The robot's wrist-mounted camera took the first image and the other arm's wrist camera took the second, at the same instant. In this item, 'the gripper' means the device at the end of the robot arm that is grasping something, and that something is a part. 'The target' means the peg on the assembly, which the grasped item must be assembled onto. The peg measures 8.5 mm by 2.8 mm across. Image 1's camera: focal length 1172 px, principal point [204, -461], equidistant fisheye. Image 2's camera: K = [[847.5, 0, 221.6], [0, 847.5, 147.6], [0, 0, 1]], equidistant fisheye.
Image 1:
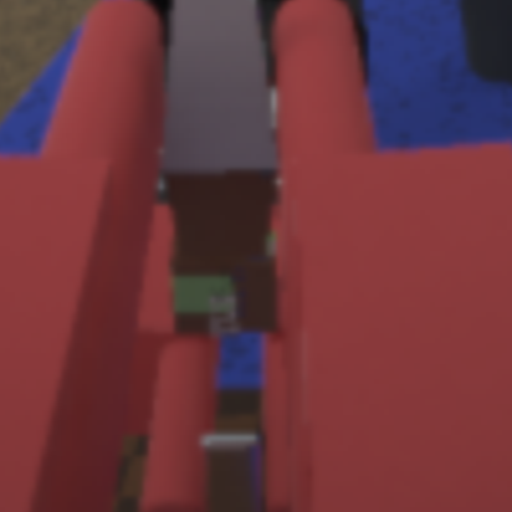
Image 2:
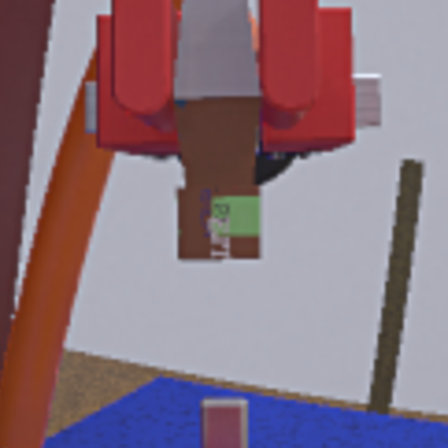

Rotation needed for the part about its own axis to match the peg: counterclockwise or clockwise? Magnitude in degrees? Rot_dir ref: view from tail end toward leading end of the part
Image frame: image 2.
0°
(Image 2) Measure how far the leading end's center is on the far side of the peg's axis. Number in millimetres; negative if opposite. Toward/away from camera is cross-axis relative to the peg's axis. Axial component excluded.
0
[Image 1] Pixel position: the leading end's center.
[226, 317]
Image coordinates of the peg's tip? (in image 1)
[231, 437]
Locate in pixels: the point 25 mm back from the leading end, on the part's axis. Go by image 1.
[221, 172]
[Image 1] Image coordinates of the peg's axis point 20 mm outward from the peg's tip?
[227, 342]
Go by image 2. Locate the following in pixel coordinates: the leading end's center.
[220, 258]
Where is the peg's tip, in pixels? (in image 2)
[223, 399]
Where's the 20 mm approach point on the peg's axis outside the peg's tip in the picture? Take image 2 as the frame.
[221, 286]
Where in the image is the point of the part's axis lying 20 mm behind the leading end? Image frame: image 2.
[218, 140]
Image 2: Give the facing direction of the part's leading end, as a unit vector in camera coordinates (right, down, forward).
[0.02, 1.00, -0.04]
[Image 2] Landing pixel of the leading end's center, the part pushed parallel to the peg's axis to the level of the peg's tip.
[223, 399]
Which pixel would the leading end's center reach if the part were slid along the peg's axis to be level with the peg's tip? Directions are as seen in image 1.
[231, 437]
